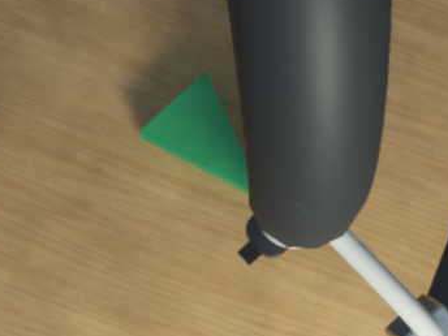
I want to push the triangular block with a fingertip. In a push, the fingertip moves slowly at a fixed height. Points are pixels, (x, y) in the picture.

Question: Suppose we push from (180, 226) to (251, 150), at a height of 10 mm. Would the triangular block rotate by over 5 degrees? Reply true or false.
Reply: true
